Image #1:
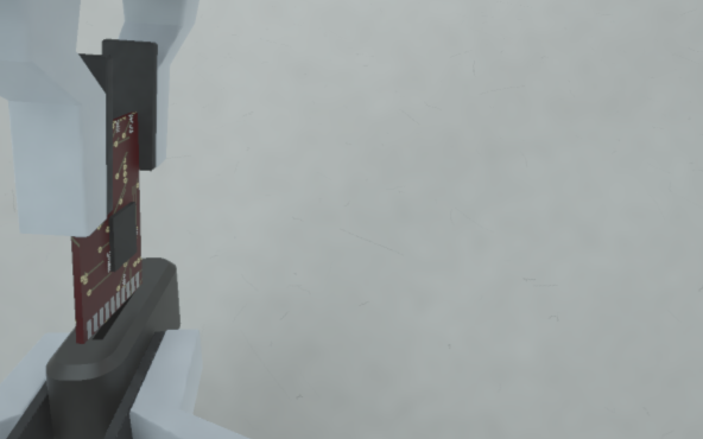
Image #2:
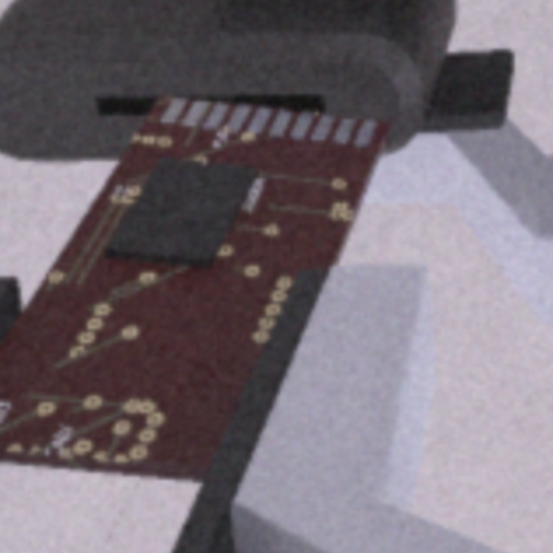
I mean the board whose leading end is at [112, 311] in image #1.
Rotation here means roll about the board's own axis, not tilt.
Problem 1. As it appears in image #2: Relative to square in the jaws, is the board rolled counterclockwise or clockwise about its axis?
Clockwise

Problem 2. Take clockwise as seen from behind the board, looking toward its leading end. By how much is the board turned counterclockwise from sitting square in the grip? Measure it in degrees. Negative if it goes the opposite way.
-9.0

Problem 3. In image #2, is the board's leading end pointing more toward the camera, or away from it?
Away
